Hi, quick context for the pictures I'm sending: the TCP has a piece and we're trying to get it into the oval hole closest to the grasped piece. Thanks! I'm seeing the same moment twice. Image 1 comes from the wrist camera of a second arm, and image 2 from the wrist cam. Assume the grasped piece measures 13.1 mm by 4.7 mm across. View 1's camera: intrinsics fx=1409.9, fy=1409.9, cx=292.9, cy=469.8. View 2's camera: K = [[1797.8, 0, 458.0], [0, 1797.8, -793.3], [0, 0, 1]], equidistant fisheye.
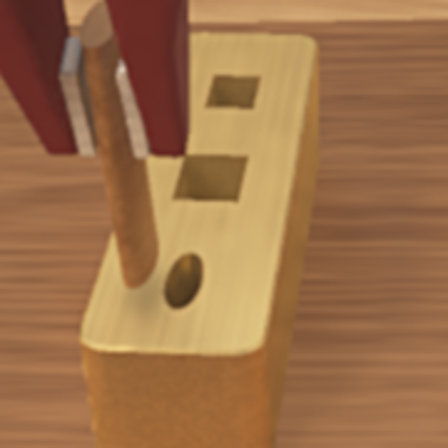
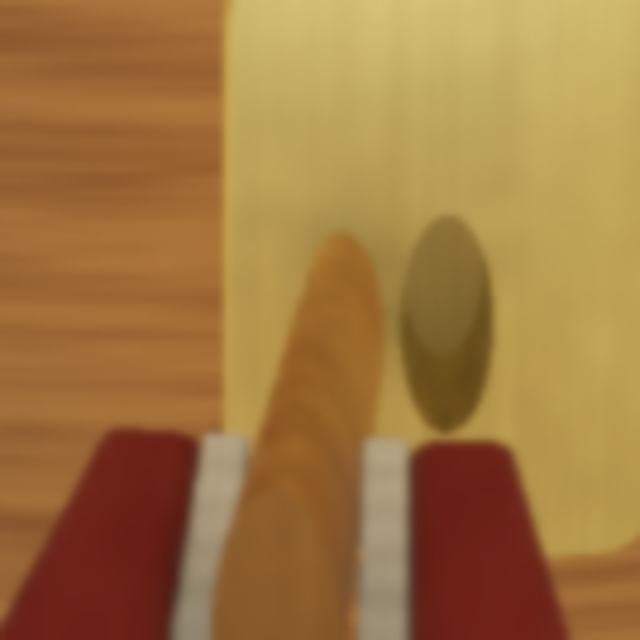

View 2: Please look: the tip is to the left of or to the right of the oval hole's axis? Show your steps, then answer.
Tip at (341, 341), oval hole at (447, 326)
Gap along the axis ≈ 3.1 mm
Pushed straight in, it lands at (343, 324)
Its miss has a component of 103.7 px to the left
Scale that way ≈ 18.23 px/mm
Offset = 103.7 / 18.23 = 5.7 mm
Final answer: left
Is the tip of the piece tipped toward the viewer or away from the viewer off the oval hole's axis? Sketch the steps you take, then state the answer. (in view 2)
Tip at (341, 341)
30 mm back along its center line: (287, 589)
If it were straight, that would be at (314, 573)
The difference has a component of 17.3 px away from the viewer
At about 21.53 px/mm, that's 17.3 / 21.53 = 0.8 mm
Its rear end leans asin(0.8 / 30) = 2° that way, so its tip points toward the viewer
Final answer: toward
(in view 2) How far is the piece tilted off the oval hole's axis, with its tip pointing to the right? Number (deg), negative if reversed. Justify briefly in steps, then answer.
Tip at (341, 341)
30 mm back along its center line: (287, 589)
If it were straight, that would be at (314, 573)
The difference has a component of 26.5 px to the left
At about 26.52 px/mm, that's 26.5 / 26.52 = 1.0 mm
Its rear end leans asin(1.0 / 30) = 2° that way, so its tip points to the right
Final answer: 2
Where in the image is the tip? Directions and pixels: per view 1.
(140, 260)
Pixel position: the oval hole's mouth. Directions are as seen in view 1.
(184, 280)
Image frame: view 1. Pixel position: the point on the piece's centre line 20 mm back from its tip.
(119, 128)
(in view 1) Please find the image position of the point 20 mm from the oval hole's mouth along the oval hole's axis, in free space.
(172, 149)
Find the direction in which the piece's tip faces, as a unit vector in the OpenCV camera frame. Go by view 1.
[0.06, 0.72, 0.69]
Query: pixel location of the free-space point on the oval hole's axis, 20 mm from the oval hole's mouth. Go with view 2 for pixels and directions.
(456, 456)
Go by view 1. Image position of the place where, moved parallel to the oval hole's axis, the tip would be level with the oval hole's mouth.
(143, 278)
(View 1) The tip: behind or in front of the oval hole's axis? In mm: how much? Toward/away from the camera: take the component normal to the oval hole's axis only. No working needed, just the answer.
1.3 mm behind
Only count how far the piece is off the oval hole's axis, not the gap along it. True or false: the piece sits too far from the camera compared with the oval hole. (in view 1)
True
